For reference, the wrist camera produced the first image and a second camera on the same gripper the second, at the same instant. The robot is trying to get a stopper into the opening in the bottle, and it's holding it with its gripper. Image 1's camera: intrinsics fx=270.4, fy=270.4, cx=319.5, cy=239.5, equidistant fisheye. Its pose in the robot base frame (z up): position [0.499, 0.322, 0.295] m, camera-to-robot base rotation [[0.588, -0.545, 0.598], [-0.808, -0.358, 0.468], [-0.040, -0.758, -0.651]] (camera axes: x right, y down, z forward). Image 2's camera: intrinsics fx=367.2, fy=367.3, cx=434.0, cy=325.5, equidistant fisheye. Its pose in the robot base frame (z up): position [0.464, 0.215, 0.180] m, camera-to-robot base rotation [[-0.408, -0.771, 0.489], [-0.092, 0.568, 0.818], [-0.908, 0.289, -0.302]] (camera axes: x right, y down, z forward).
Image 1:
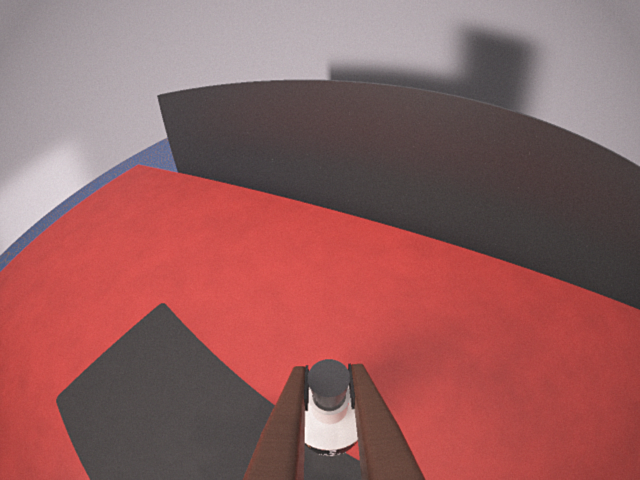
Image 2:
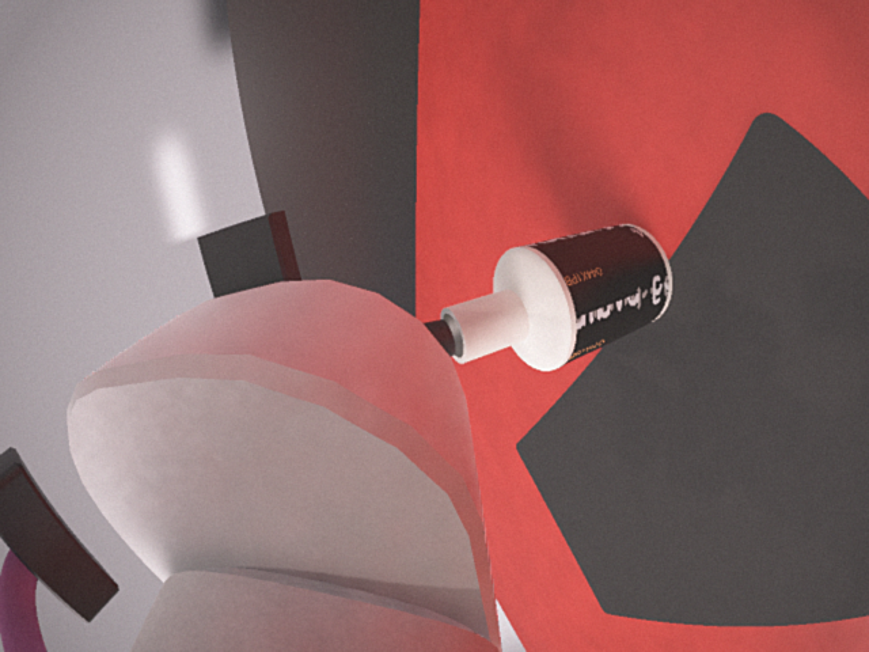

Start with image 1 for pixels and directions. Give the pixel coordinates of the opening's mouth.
[329, 395]

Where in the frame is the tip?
[329, 394]

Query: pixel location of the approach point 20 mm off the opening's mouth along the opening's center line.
[328, 386]

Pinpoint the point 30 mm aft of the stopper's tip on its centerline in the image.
[328, 378]

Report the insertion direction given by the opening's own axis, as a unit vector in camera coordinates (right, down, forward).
[0.04, 0.76, 0.65]

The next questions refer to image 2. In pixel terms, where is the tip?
[447, 337]

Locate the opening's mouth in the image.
[452, 335]

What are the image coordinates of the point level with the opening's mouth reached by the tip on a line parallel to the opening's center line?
[452, 335]

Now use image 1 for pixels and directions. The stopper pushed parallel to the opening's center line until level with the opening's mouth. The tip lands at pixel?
[329, 396]

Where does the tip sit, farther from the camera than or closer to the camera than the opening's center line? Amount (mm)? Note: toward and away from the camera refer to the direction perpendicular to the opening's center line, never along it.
0 mm

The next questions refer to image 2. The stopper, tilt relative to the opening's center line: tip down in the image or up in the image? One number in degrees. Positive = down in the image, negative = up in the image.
0
